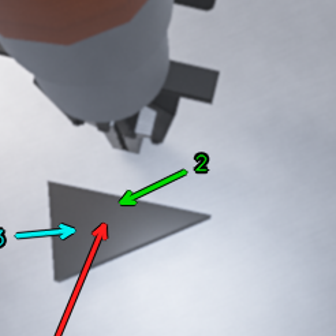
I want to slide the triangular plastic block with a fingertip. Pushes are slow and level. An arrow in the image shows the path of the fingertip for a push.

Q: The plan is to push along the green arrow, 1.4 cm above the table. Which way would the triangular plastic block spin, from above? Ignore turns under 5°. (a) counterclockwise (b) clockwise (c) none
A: c
